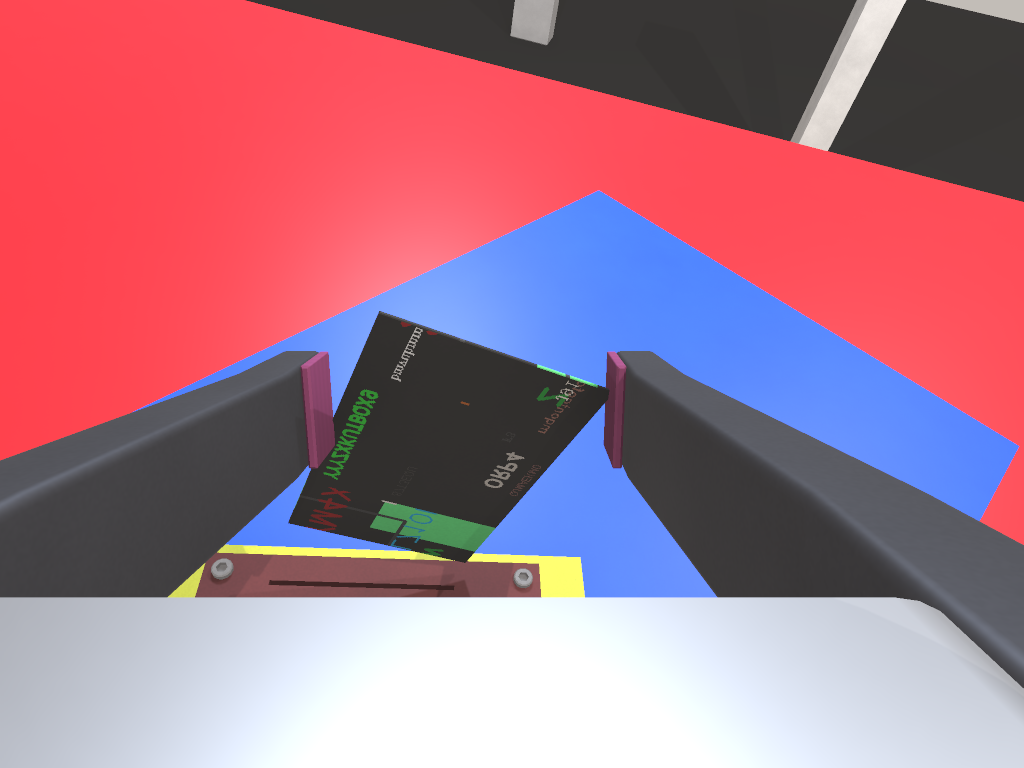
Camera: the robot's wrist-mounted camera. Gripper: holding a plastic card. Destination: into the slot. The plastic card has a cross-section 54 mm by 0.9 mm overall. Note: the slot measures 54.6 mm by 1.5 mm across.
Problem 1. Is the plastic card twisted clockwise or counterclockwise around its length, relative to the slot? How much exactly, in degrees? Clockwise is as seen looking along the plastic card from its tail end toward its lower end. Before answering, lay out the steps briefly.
Across its lower end, its midline runs from (293, 523) to (461, 561)
Matched to the slot, that would run from (292, 525) to (461, 558)
So it's rolled about 2° clockwise
Answer: 2 degrees clockwise
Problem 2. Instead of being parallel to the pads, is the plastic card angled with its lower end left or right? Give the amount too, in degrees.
26 degrees left
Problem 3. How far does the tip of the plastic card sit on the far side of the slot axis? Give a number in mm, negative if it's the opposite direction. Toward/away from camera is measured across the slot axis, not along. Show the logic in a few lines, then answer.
Lower end at (380, 542), slot at (363, 585)
Gap along the axis ≈ 12.1 mm
Pushed straight in, it lands at (381, 562)
Its miss has a component of 20.9 px to the far side
Scale that way ≈ 3.05 px/mm
Offset = 20.9 / 3.05 = 6.9 mm
Answer: 6.9
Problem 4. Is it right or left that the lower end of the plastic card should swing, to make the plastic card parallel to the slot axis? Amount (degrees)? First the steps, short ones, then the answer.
Lower end at (380, 542)
50 mm back along its center line: (441, 449)
If it were straight, that would be at (378, 439)
The difference has a component of 63.0 px right
At about 4.16 px/mm, that's 63.0 / 4.16 = 15.1 mm
Its tail end leans asin(15.1 / 50) = 18° that way, so its lower end points left
Answer: 18 degrees right
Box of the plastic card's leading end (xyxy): [292, 521, 461, 562]
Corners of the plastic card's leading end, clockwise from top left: (293, 521), (461, 559), (460, 562), (292, 524)
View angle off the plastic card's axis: 32 degrees
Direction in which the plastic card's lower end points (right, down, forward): [-0.43, 0.62, 0.66]
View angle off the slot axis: 26 degrees
